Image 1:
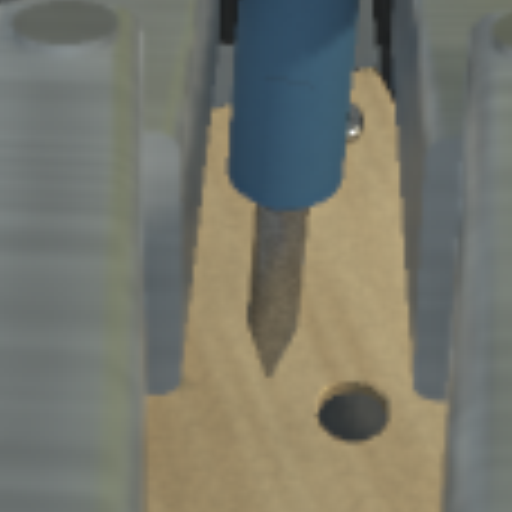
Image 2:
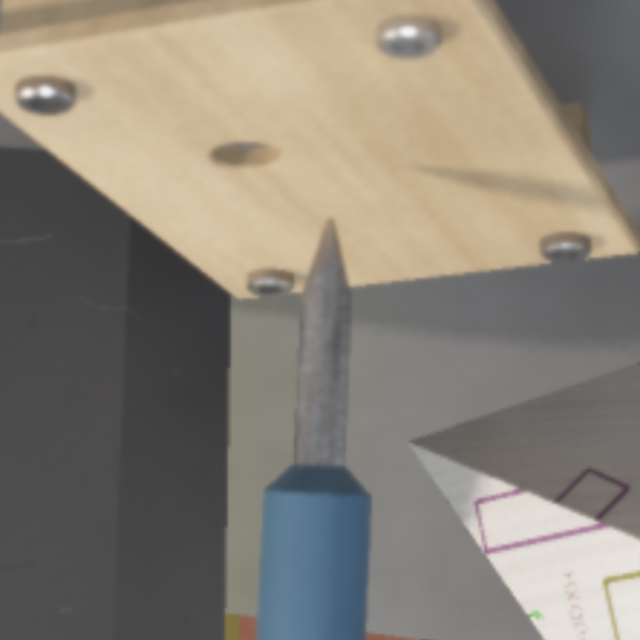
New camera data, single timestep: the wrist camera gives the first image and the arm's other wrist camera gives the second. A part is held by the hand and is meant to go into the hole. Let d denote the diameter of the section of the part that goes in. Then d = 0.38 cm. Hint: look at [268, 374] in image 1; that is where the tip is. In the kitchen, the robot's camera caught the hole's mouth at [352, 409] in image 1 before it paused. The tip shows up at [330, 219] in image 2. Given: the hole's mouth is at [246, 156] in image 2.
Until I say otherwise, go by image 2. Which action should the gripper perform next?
Tilt the part's back end 3 degrees right and 13 degrees toward the camera, pivoting on its tip. Shift the part 6.4 mm left. Then guide it straight in.
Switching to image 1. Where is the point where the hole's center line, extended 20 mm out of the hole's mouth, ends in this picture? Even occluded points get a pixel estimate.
[362, 266]
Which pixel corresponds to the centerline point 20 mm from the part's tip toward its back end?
[284, 174]
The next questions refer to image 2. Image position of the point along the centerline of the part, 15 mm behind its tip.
[321, 421]
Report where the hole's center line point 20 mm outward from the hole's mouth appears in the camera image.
[242, 413]
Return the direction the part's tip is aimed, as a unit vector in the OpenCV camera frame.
[0.05, -0.98, 0.19]
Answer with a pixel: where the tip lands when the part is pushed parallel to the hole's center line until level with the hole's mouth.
[330, 157]
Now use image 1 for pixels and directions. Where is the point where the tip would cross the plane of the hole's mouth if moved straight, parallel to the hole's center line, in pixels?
[268, 407]
